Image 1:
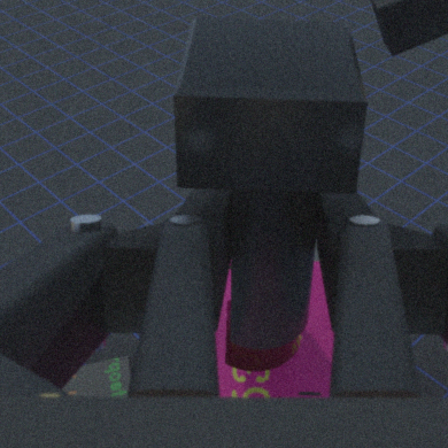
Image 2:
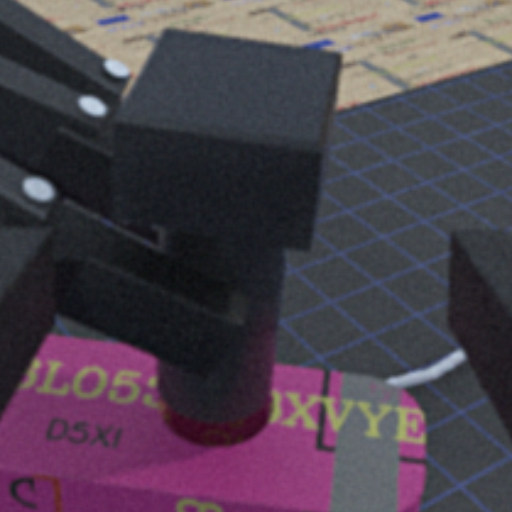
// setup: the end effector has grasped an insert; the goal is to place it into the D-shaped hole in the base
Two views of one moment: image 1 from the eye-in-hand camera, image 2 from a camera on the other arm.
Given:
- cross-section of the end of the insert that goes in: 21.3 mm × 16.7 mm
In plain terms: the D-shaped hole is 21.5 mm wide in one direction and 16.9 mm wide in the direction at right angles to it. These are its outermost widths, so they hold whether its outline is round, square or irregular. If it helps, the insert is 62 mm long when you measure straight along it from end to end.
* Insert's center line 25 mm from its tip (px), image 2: (222, 271)
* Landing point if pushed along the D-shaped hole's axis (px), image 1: (258, 332)
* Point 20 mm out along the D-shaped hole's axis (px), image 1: (258, 266)
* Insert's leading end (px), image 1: (260, 310)
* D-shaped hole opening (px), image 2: (216, 402)
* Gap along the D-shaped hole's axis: 7 mm
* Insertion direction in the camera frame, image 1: [-0.07, 0.84, 0.54]
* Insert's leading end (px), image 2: (214, 378)
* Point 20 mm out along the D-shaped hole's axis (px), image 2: (219, 322)
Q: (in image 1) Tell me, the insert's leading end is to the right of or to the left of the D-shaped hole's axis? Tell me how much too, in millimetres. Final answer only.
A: 1 mm right
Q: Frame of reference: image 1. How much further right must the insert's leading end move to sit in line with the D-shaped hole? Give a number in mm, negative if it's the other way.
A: -1
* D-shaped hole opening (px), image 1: (253, 331)
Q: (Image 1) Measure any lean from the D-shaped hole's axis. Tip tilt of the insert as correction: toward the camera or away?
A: As correction, the tip should be tilted 2° away from the camera.
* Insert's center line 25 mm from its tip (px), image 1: (264, 220)
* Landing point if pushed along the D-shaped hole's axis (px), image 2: (213, 405)
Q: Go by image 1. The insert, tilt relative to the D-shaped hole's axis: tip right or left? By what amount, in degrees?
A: 1° right
